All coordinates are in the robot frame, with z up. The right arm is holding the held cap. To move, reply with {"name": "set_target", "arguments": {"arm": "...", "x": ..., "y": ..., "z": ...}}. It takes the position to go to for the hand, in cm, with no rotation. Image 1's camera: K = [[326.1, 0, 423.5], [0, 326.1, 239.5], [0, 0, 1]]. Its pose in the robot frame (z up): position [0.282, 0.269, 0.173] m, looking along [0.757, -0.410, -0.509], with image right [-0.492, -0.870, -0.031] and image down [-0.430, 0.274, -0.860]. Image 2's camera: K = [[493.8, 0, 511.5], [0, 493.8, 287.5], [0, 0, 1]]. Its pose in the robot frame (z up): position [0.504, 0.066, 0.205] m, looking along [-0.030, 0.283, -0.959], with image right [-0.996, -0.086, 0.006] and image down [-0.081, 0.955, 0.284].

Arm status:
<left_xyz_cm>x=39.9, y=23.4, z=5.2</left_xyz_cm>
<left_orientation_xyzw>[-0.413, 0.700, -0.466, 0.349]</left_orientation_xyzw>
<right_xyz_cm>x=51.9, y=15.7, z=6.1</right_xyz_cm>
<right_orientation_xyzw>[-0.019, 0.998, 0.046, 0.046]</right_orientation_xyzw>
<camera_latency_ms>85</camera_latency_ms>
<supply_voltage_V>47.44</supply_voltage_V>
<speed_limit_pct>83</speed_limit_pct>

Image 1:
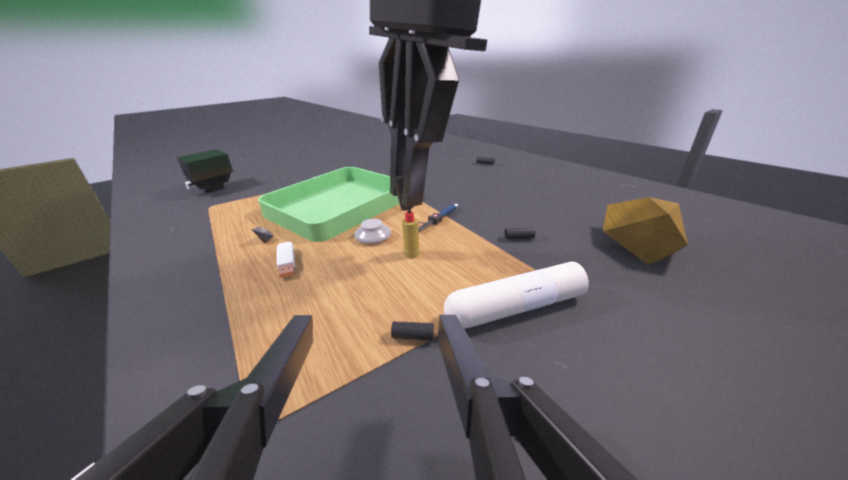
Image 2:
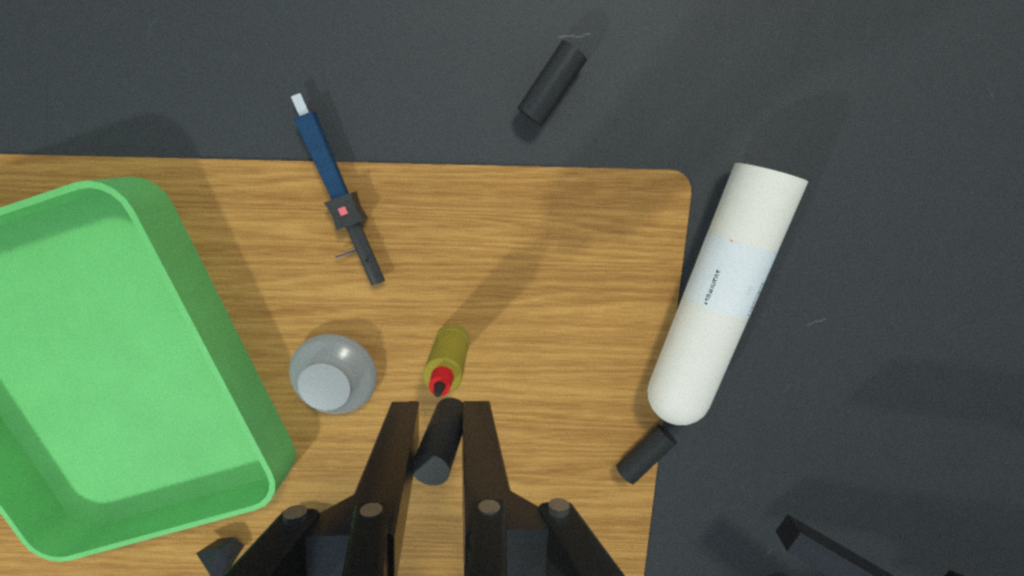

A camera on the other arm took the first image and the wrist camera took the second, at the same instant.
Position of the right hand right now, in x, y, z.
x=51.9, y=15.7, z=6.1

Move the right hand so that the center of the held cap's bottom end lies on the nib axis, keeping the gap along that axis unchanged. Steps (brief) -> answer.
Now at x=51.9, y=15.7, z=6.1
Move by x=0.6, y=-0.5, z=0.0
x: 51.9 + 0.6 = 52.5
y: 15.7 - 0.5 = 15.2
z: 6.1 + 0.0 = 6.1
Final answer: {"name": "set_target", "arguments": {"arm": "right", "x": 52.5, "y": 15.2, "z": 6.1}}

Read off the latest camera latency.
85 ms

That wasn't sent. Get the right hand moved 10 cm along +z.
{"name": "set_target", "arguments": {"arm": "right", "x": 51.9, "y": 15.7, "z": 16.1}}
